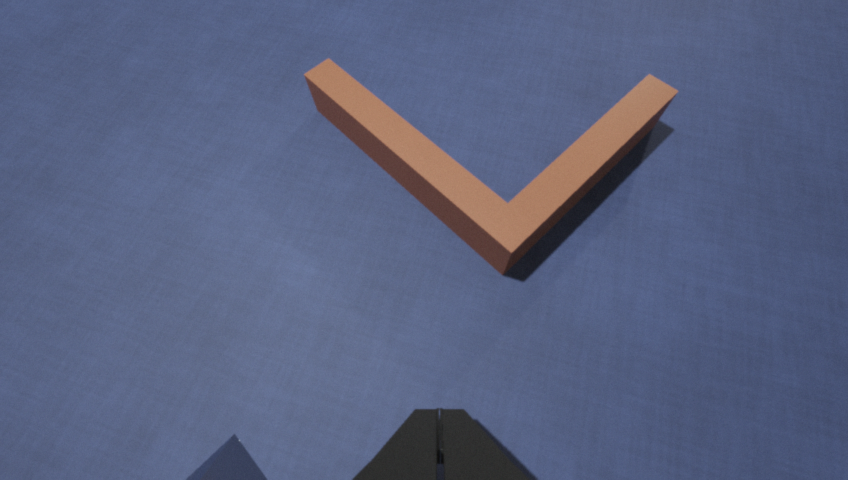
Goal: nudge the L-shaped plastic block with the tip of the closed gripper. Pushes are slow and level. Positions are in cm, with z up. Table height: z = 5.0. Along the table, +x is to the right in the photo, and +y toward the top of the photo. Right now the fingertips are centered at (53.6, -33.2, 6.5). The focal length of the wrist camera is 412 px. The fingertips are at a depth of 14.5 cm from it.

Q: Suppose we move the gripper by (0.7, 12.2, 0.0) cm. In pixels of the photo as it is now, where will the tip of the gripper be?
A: (449, 136)

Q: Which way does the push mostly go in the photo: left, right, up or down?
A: up

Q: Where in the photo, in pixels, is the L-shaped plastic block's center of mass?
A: (485, 160)

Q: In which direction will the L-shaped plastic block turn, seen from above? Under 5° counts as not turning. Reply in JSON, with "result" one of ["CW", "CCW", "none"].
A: {"result": "CW"}

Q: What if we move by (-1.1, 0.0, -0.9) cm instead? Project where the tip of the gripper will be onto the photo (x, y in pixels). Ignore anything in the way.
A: (409, 414)
